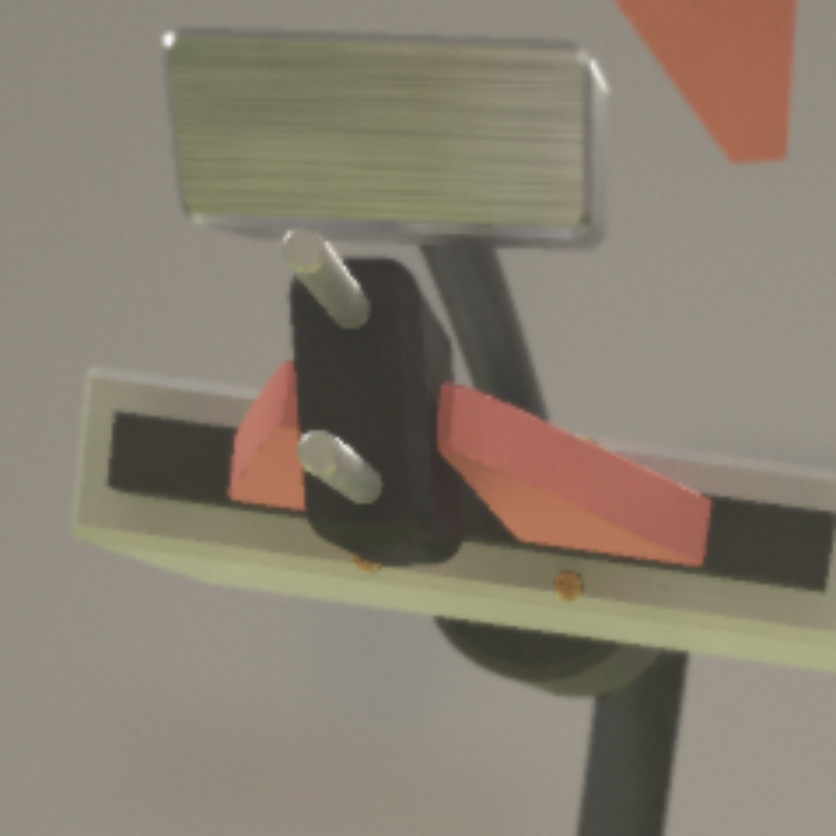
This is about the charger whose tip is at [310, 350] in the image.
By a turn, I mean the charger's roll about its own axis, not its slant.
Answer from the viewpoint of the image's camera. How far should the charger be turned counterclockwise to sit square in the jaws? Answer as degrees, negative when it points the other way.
-10
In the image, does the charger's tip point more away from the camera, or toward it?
toward
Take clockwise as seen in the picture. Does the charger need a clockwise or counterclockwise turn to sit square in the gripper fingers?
clockwise
